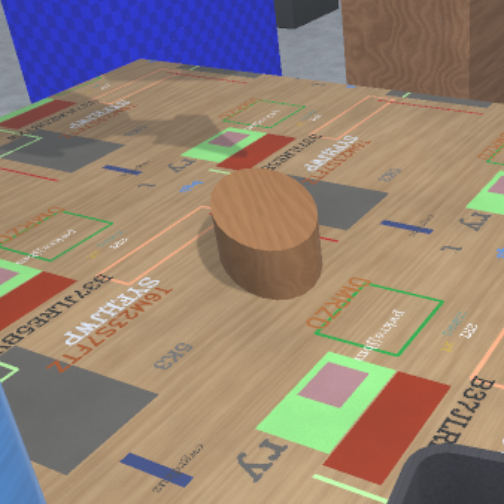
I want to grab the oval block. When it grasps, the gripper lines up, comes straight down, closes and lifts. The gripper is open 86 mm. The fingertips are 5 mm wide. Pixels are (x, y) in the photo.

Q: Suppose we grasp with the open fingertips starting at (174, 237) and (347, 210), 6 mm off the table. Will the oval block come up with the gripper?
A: Yes
